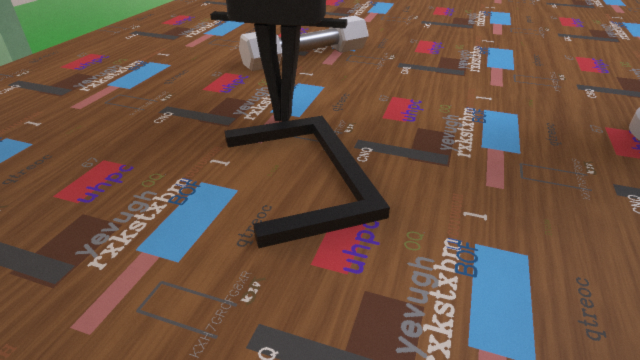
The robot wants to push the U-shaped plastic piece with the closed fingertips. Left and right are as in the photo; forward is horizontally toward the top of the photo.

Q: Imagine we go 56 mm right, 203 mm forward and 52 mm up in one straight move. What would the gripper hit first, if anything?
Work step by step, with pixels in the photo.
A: Path of the gripper's tip: [283, 117] to [331, 17]
Height above the table: 5 mm to 57 mm
Nothing is in the way.
Answer: Nothing
